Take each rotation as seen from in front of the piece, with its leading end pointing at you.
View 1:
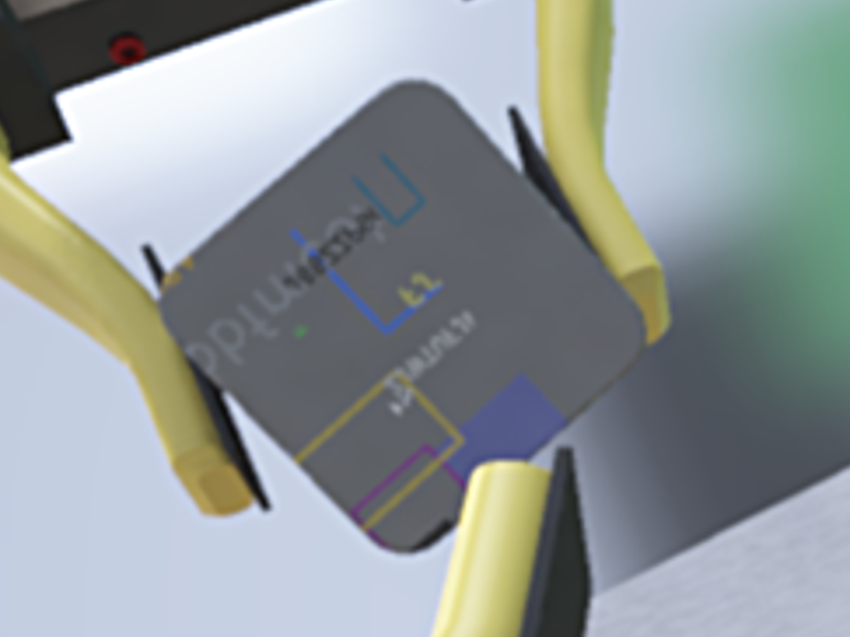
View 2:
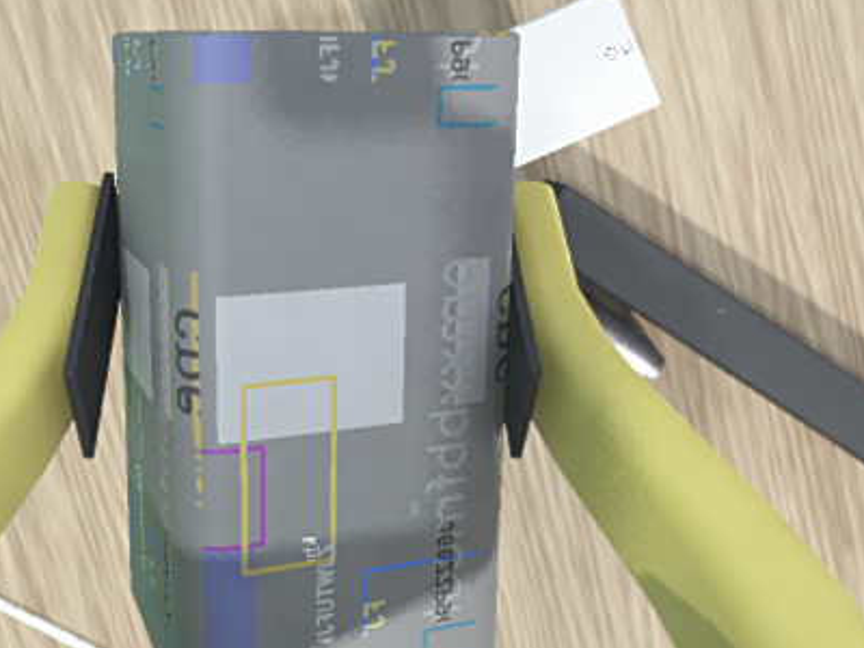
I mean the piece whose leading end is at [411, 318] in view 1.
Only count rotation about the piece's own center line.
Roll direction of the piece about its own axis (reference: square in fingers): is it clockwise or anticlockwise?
anticlockwise
